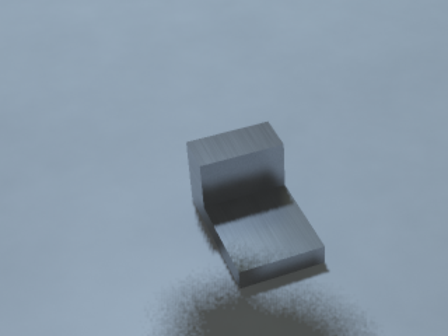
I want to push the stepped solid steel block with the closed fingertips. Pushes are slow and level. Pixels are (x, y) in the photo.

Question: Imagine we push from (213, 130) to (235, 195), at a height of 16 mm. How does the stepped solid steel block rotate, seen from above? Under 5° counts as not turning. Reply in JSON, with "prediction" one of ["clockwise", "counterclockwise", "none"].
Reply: {"prediction": "counterclockwise"}
